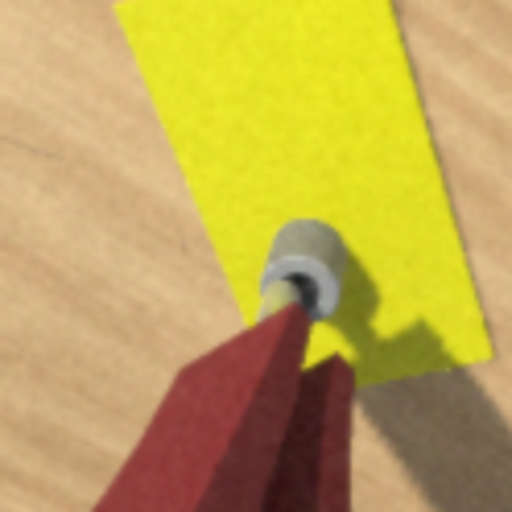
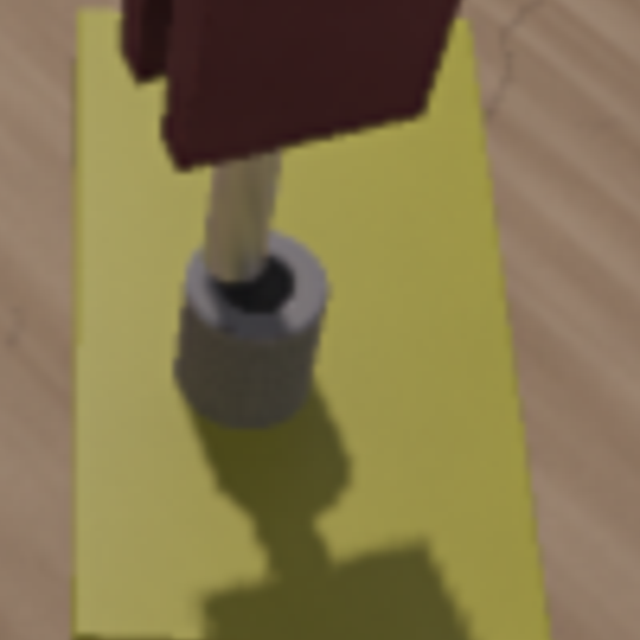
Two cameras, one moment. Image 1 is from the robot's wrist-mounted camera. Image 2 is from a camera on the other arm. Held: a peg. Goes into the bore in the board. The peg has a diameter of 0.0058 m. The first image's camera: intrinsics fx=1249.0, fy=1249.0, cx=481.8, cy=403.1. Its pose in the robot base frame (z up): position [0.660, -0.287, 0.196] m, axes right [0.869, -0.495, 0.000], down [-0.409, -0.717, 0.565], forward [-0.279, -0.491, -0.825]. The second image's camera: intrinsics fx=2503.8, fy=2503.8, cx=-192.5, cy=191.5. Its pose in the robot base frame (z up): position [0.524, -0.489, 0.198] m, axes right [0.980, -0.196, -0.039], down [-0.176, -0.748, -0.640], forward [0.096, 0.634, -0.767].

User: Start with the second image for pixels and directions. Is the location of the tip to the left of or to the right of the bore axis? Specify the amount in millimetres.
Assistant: left, 2.4 mm
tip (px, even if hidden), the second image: (233, 262)
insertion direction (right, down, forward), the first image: [0.00, -0.56, 0.83]
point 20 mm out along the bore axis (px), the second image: (280, 136)
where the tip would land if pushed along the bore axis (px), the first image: (284, 290)
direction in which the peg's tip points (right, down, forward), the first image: [0.00, -0.56, 0.83]
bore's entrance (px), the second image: (256, 281)
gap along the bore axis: 1.3 mm
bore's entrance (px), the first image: (299, 292)
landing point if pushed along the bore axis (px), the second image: (231, 271)
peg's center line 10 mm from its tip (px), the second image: (243, 191)
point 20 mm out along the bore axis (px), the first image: (283, 357)

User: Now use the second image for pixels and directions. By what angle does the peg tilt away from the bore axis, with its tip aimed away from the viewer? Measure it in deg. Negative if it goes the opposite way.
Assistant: 0
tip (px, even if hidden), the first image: (283, 293)

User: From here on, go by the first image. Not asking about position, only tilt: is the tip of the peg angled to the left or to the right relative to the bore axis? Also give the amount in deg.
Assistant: Unclear from this view: somewhere between 28° left and 10° right. I'd look again from closer, or from another side.

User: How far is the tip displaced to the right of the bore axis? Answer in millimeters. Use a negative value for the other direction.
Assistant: -2.4

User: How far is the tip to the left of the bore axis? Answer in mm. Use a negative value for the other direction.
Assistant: 2.4
